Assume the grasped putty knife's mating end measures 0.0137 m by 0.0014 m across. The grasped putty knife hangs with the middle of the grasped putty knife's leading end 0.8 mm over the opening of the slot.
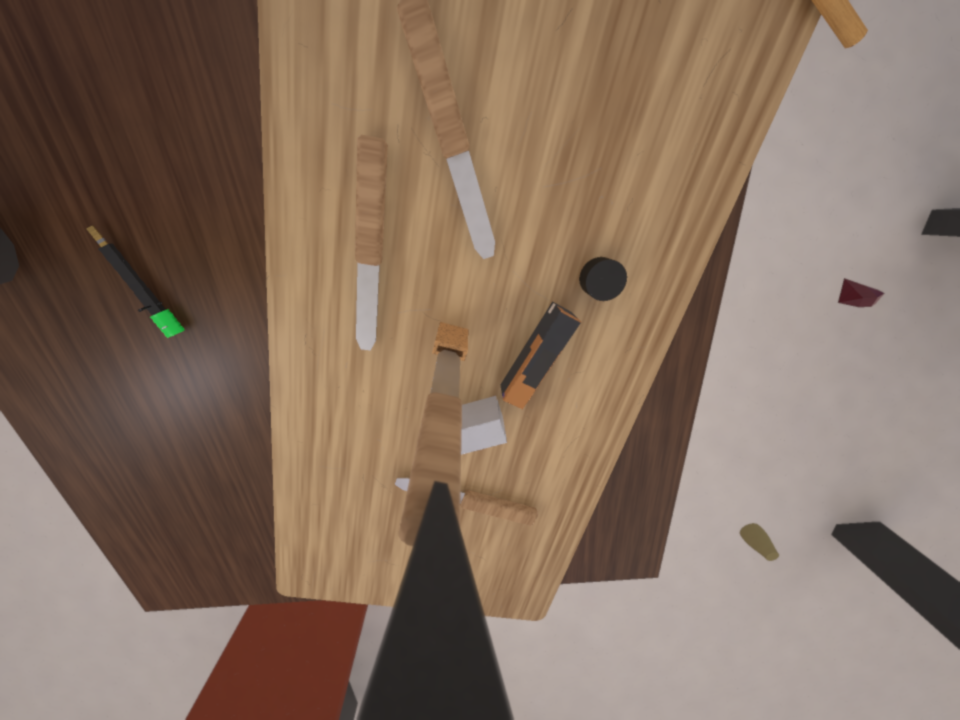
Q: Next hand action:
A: It's lined up and straight, so slide it straight in.
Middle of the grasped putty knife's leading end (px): [449, 351]
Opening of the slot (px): [450, 351]
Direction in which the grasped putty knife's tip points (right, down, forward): [-0.04, -0.41, 0.91]
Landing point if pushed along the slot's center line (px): [449, 351]
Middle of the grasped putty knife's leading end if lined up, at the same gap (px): [450, 351]
